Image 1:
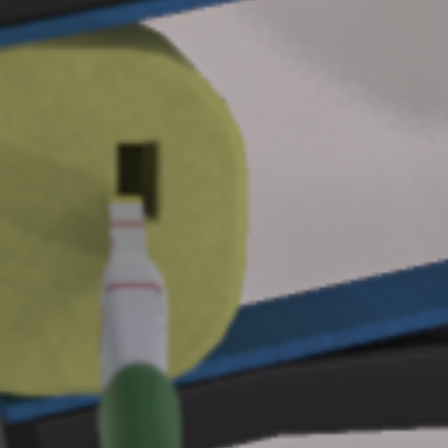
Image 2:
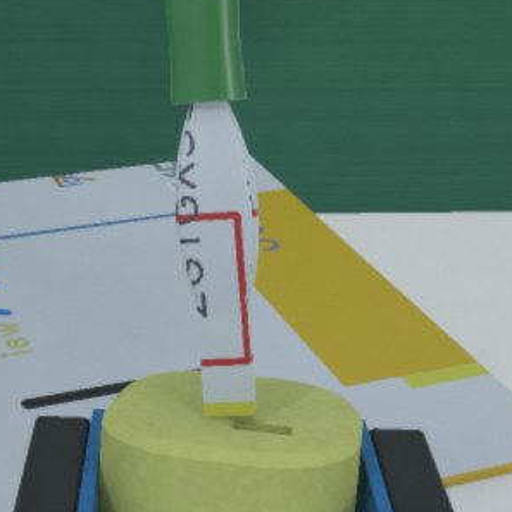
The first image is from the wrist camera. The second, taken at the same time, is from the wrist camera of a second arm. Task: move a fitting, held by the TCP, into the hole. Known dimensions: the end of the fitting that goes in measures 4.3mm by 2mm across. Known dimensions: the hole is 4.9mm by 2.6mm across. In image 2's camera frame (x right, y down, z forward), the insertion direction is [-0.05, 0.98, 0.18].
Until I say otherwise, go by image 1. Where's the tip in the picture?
(125, 227)

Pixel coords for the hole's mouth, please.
(136, 181)

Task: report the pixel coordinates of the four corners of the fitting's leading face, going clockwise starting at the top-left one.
(109, 195), (141, 195), (140, 259), (109, 259)

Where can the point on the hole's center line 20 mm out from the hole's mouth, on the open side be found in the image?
(183, 260)

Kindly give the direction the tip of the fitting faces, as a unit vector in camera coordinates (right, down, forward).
[0.04, -0.31, 0.95]

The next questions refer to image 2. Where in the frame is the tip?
(230, 413)

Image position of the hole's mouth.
(262, 426)

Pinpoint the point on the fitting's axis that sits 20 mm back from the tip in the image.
(214, 180)

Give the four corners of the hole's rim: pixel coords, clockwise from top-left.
(235, 417), (292, 424), (289, 434), (231, 427)

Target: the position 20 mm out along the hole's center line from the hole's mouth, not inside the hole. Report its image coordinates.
(279, 192)

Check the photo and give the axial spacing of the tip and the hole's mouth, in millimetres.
1

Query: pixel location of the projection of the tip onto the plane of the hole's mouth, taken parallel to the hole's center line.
(230, 419)

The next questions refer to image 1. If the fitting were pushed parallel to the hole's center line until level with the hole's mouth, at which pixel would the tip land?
(124, 225)

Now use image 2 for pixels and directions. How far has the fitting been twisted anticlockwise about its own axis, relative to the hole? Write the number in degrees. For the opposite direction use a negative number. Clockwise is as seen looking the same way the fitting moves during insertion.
1

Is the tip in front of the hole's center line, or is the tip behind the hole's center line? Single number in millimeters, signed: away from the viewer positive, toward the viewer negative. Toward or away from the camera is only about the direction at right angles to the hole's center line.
1

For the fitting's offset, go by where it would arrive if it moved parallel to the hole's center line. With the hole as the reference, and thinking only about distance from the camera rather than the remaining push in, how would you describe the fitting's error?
Further from the camera than the target

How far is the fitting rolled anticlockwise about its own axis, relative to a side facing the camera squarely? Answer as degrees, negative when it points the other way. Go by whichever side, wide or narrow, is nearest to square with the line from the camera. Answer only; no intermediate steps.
-7

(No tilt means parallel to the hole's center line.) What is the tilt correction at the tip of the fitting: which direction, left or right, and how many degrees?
Left, 8°

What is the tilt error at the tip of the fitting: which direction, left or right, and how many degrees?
Right, 8°

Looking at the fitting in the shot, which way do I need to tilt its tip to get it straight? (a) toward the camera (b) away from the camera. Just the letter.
b

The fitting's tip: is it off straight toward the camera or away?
Toward, by 6°.
